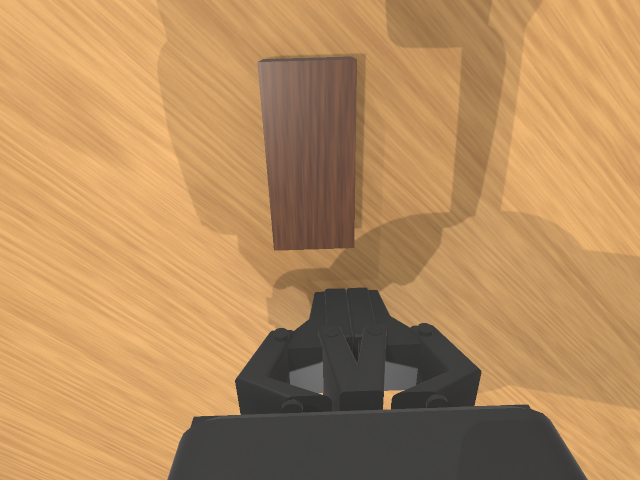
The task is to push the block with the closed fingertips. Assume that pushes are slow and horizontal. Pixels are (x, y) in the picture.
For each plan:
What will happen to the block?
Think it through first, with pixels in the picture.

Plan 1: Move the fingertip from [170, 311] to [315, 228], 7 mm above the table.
Center of mass: [311, 158]
Looking along the push, its line passes 21 mm right of the center of mass.
Pushing on the right turns it counterclockwise.
Answer: It slides, and turns counterclockwise by about 35° (seen from above).
